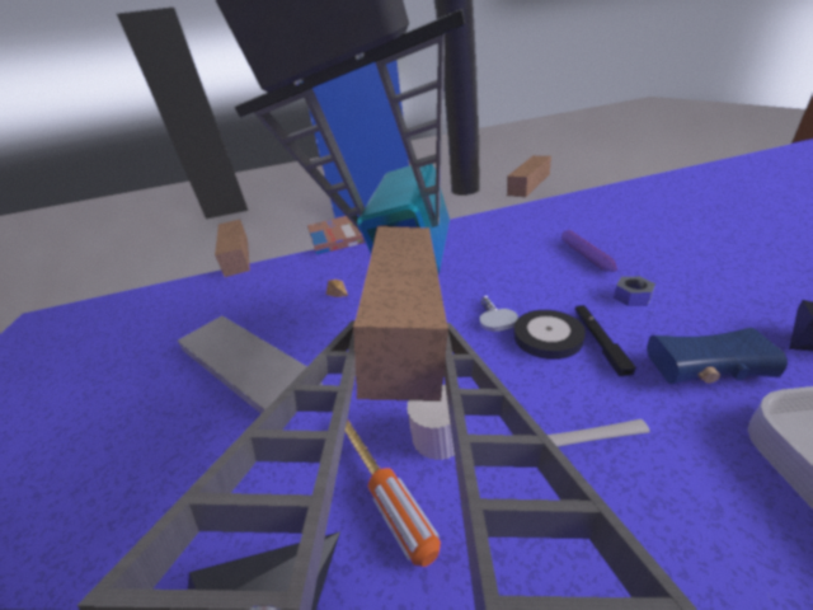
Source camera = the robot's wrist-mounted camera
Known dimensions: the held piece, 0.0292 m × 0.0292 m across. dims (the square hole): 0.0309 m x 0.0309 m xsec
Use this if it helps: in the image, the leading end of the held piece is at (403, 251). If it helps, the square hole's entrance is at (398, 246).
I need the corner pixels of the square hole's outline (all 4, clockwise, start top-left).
(366, 229), (414, 217), (429, 262), (384, 271)
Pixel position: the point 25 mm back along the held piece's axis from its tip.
(402, 267)
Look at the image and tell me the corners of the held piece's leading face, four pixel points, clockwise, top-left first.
(378, 226), (429, 228), (426, 275), (378, 274)
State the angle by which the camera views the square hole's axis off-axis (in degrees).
32
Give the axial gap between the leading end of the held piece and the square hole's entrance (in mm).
9
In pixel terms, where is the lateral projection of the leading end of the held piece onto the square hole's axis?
(395, 253)
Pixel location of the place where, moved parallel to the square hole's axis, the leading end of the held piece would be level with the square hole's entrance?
(405, 244)
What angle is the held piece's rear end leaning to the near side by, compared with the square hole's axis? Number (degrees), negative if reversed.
+15
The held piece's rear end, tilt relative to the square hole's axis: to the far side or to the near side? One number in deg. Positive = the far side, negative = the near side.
-15
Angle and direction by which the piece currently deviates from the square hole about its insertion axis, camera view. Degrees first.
20° clockwise
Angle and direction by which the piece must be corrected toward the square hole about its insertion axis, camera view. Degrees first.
20° counterclockwise
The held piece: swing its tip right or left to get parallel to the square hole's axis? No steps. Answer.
right
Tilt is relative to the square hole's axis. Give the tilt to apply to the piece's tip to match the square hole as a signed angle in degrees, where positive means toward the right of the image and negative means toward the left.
+6°
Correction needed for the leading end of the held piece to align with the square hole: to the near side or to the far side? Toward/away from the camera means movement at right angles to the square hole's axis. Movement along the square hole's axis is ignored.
far side
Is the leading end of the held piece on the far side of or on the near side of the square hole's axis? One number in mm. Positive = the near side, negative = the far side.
+3
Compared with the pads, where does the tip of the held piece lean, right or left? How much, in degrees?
0°
